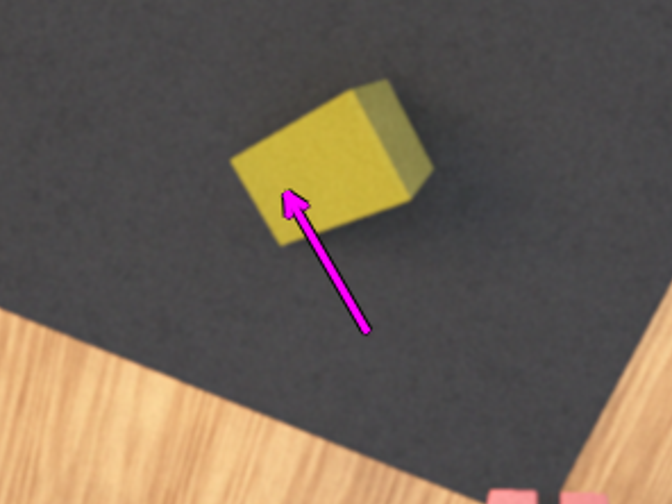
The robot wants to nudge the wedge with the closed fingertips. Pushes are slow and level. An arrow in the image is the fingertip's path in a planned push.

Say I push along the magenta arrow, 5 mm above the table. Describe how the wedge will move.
It slides, and turns clockwise by about 40° (seen from above).

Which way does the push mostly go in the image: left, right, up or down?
up
